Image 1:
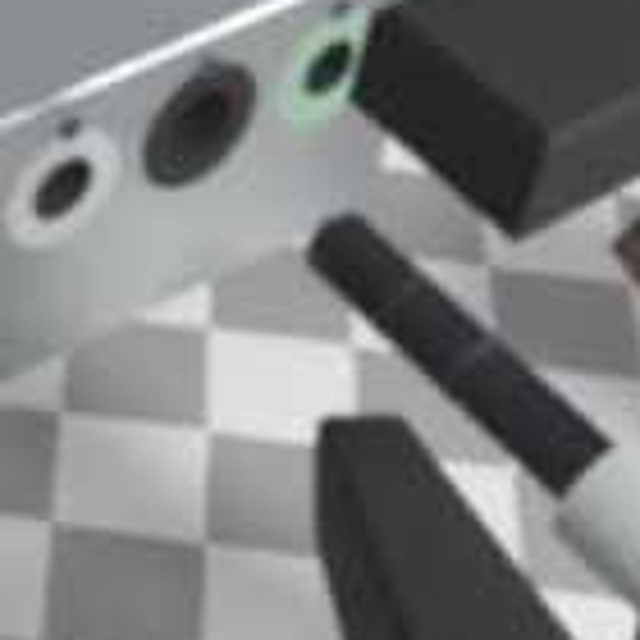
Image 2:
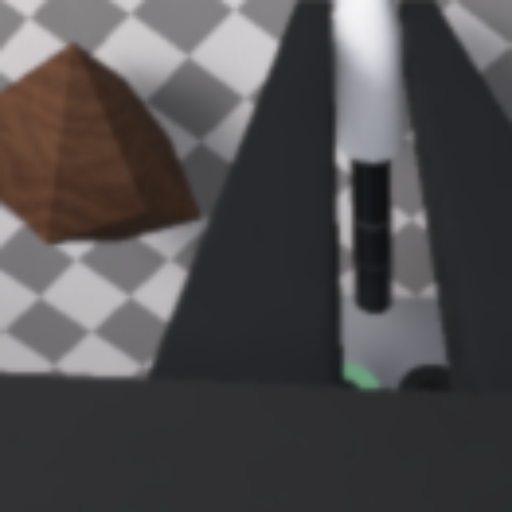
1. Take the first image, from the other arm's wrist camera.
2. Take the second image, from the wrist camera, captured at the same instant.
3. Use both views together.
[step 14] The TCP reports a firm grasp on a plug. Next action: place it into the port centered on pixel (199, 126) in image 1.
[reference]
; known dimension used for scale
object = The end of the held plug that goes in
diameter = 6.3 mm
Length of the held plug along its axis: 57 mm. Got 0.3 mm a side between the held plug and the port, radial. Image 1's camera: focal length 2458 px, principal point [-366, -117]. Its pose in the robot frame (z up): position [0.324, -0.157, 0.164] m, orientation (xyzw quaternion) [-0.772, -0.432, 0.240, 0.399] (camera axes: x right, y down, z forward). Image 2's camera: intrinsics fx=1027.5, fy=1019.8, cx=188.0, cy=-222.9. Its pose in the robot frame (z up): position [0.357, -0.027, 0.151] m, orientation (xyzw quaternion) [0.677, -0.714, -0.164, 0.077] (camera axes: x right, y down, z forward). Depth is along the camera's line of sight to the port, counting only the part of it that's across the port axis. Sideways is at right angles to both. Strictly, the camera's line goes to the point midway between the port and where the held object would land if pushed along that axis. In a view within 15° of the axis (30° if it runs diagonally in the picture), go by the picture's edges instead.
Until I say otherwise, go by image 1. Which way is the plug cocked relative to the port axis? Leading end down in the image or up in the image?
up
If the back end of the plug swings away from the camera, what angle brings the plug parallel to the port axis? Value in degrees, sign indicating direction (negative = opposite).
-4
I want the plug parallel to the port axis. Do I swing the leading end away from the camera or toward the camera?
away
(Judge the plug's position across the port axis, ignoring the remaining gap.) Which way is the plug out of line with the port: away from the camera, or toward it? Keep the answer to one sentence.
It is out of line away from the camera.
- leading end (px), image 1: [325, 233]
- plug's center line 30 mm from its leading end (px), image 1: [602, 487]
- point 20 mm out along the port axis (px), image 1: [377, 270]
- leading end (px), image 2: [373, 304]
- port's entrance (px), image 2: [438, 399]
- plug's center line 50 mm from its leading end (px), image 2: [366, 24]
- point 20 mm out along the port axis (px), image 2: [439, 298]
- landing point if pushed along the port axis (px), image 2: [374, 337]
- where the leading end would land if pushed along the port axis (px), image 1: [266, 185]
